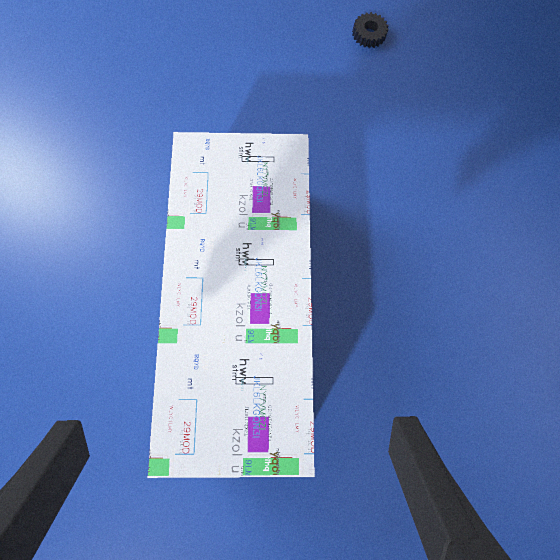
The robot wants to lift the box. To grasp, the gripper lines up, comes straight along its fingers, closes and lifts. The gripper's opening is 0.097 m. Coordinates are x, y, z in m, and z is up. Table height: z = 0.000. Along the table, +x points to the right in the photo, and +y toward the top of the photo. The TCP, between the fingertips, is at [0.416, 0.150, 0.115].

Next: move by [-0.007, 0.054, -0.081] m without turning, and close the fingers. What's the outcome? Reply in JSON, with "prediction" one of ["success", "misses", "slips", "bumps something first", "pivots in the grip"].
{"prediction": "success"}

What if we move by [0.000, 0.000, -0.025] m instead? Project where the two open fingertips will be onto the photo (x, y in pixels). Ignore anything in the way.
[119, 424] and [369, 421]

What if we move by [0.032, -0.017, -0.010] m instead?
[192, 485] and [477, 481]

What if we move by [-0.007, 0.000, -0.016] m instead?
[89, 427] and [356, 424]

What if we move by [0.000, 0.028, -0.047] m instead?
[144, 353] and [353, 351]
